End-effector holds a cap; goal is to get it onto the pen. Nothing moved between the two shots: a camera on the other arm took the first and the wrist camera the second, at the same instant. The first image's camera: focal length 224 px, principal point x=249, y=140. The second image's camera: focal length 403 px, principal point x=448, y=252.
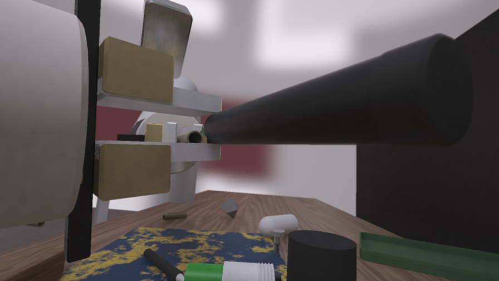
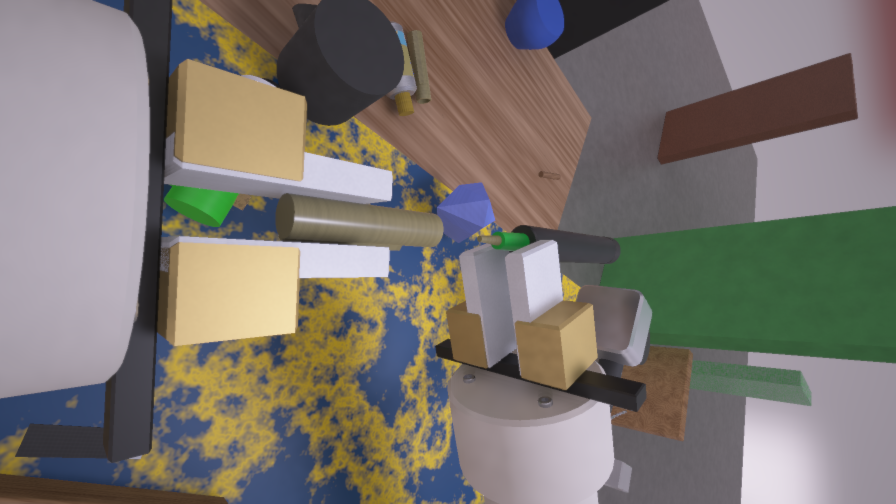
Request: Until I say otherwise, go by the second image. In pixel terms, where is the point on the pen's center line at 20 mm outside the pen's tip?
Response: x=437, y=234
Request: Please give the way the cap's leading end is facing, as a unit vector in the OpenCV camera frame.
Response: [0.70, 0.04, 0.71]
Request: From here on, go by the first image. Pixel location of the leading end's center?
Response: x=195, y=138
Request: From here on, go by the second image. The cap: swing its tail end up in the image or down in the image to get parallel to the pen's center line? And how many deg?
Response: up, 0.1 degrees
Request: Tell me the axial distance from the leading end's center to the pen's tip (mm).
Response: 19.0 mm
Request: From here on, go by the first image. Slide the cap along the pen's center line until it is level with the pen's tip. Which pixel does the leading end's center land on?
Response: x=204, y=137
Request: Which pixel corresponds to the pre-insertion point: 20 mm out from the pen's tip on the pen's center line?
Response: x=192, y=133
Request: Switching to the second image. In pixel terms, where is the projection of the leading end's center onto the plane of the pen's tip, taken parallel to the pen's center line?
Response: x=471, y=234
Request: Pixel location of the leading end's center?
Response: x=432, y=230
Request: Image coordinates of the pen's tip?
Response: x=479, y=238
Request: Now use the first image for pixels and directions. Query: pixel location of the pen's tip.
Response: x=201, y=131
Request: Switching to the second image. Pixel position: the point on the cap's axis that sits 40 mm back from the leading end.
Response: x=310, y=218
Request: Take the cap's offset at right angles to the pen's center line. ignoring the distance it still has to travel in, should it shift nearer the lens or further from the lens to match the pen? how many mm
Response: nearer the lens, 3.6 mm
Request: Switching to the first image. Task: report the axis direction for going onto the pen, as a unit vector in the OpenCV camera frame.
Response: [0.48, -0.01, -0.88]
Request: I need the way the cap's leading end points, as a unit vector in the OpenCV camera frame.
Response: [0.48, -0.03, -0.88]
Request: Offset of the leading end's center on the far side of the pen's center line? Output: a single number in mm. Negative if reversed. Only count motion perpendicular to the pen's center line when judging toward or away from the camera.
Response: +0.9
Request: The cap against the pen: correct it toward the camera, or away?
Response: toward the camera
